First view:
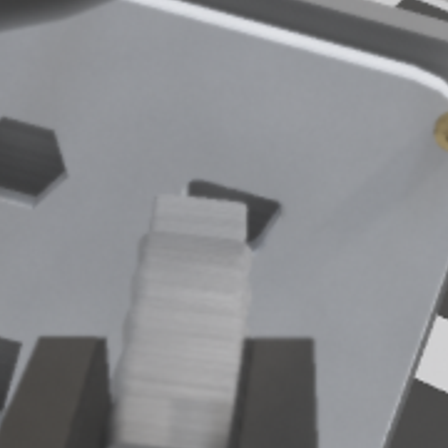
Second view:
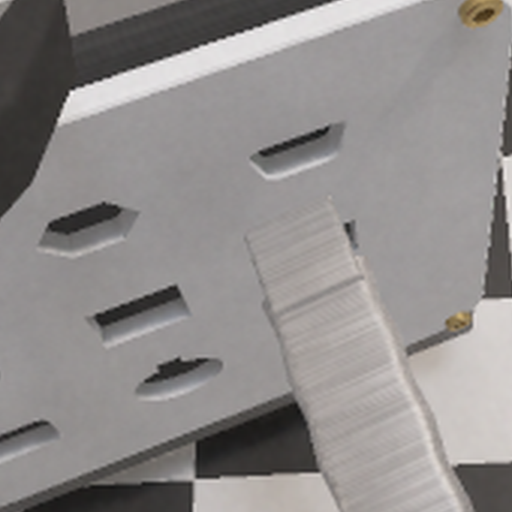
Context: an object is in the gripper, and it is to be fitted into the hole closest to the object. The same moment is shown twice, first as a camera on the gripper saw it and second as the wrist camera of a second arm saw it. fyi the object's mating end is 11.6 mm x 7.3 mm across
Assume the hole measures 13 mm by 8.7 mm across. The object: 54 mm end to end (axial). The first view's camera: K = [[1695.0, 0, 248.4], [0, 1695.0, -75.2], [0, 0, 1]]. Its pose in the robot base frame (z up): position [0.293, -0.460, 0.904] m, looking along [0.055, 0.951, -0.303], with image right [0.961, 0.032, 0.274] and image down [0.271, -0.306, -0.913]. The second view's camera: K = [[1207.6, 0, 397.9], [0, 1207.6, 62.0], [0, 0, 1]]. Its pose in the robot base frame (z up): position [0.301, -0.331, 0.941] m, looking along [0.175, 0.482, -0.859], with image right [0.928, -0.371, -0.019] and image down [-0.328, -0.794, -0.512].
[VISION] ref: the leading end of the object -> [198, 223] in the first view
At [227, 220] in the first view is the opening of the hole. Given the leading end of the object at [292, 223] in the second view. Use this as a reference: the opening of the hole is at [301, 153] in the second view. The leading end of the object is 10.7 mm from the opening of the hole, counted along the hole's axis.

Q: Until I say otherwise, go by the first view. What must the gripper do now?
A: Tilt the object's tail end 3.4 degrees away from the camera, pivoting on its tip. Twist it 9.3 degrees clockwise, as seen from its tail end. Move the object 3.7 mm right and 4.8 mm away from the camera. Then guide it straight in.
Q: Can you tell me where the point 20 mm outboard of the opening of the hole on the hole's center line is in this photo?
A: [220, 298]
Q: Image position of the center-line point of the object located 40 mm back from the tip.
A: [180, 388]
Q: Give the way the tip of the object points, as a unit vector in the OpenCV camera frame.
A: [0.02, -0.25, 0.97]
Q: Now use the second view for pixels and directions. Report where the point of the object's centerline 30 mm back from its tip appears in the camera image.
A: [380, 452]
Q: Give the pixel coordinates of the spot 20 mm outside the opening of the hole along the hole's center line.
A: [355, 289]
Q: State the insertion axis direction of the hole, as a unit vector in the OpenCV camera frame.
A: [-0.37, -0.79, 0.48]
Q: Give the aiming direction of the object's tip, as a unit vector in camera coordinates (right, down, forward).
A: [-0.37, -0.76, 0.53]
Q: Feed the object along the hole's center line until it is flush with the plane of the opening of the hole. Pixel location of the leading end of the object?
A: [265, 151]
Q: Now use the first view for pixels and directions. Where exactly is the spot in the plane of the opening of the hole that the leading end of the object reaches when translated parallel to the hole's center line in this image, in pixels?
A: [203, 184]
